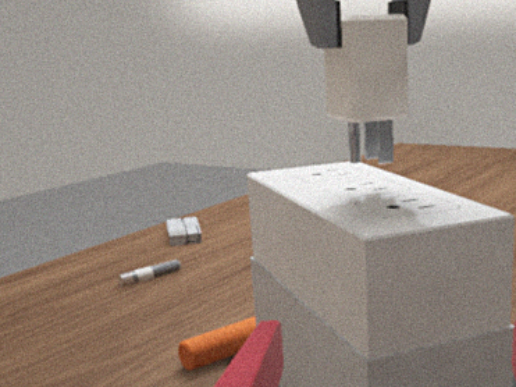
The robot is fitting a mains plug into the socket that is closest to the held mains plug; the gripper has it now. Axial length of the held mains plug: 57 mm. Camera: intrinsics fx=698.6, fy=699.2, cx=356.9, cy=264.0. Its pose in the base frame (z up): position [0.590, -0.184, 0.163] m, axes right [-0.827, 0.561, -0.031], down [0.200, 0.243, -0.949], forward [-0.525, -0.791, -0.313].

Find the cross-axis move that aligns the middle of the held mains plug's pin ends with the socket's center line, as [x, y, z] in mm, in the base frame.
[-2.0, -6.9, 0.0]

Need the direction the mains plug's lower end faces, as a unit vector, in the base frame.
[0.00, 0.00, -1.00]

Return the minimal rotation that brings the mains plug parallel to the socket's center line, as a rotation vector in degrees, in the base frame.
[0, 0, 0]

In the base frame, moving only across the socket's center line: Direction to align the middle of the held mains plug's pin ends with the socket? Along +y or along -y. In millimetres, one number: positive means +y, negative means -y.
-6.9

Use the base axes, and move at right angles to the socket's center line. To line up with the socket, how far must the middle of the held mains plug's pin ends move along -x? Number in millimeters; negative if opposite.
2.0

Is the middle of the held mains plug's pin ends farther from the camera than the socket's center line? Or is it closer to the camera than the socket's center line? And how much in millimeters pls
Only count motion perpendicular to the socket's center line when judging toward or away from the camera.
Unclear from this view: somewhere between 13.0 mm closer and 0.0 mm. I'd look again from closer, or from another side.
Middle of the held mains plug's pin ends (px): (367, 161)
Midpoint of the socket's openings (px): (363, 187)
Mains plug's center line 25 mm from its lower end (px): (366, 100)
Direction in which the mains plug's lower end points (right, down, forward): [0.03, 0.95, 0.31]
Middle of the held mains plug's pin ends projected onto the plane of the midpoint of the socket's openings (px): (368, 190)
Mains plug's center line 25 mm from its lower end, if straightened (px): (366, 100)
